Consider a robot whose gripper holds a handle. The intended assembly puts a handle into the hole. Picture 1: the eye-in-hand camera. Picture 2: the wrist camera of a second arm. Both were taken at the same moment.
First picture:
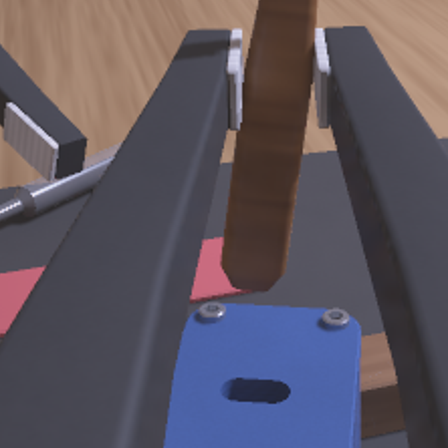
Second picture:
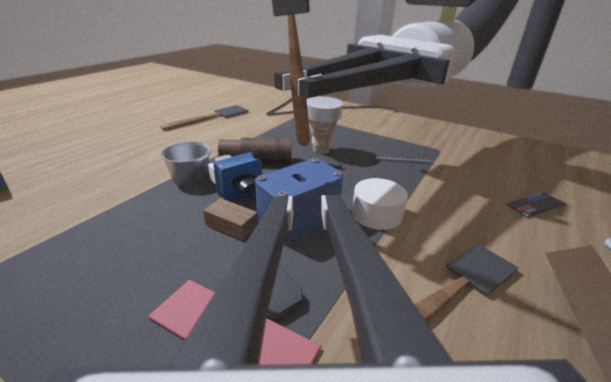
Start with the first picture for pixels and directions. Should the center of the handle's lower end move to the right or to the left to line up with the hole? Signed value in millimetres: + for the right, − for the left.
0.3
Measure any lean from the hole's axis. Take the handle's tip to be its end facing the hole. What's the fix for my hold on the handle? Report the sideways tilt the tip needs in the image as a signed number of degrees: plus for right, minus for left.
8°
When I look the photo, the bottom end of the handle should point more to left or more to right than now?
right
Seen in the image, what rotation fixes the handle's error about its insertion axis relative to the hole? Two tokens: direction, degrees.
clockwise 8
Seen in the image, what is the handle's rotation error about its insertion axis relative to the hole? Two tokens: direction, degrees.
anticlockwise 8
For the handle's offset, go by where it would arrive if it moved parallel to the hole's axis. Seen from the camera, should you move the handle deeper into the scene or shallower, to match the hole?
Deeper
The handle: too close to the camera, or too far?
Too close
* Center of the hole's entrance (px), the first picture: x=255, y=390
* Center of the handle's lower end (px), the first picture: x=250, y=286
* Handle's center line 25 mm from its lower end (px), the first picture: x=266, y=162
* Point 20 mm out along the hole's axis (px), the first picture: x=252, y=301
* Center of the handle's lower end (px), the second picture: x=303, y=144
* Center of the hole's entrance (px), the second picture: x=299, y=177
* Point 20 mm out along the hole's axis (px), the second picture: x=299, y=153
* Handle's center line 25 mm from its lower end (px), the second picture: x=300, y=110
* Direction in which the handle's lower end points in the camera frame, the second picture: [0.09, 0.89, 0.45]
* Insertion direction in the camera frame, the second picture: [-0.03, 0.85, 0.53]
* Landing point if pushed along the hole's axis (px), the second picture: x=302, y=176
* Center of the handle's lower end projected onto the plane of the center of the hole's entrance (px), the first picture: x=254, y=403
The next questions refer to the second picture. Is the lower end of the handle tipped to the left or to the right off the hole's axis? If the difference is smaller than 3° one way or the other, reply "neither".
Right
